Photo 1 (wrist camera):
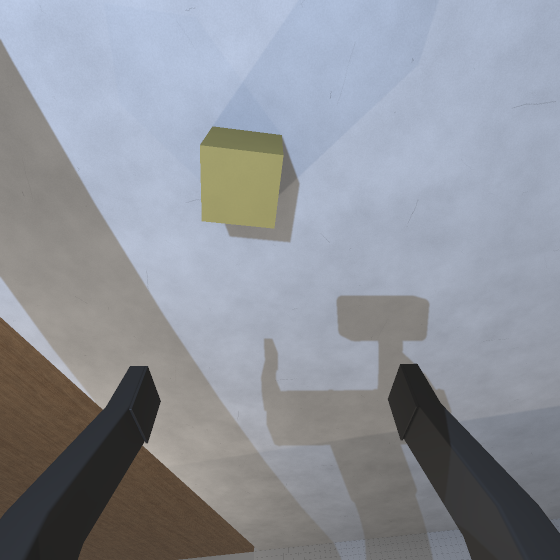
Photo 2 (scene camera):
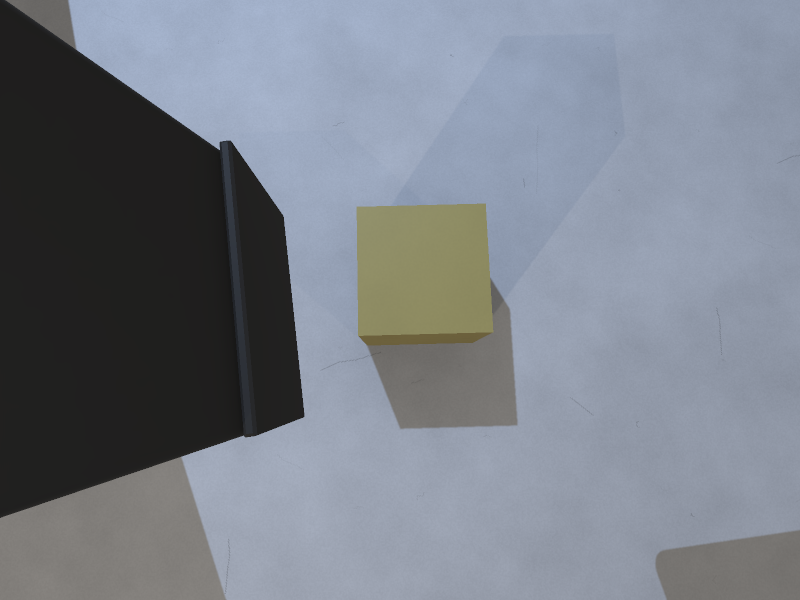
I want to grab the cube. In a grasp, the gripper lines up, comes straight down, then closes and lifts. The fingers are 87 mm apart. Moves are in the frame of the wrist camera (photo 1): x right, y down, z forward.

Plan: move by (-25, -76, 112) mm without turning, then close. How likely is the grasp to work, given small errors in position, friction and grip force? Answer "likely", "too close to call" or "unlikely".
unlikely

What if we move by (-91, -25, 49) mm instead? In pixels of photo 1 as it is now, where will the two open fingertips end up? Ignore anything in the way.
(13, 304) and (184, 303)

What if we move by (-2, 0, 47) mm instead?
(187, 354) and (358, 353)

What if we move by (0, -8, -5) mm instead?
(149, 365) and (398, 363)

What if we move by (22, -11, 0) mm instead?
(216, 354) and (453, 352)
